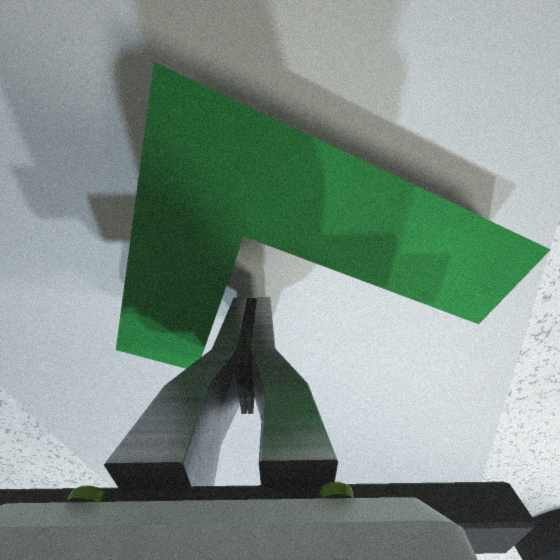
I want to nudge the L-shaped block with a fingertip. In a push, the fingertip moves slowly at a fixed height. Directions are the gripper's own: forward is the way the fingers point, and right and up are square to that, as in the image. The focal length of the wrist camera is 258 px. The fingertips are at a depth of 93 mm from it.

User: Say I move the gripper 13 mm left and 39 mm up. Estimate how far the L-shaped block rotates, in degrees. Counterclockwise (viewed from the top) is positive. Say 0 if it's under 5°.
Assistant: -33
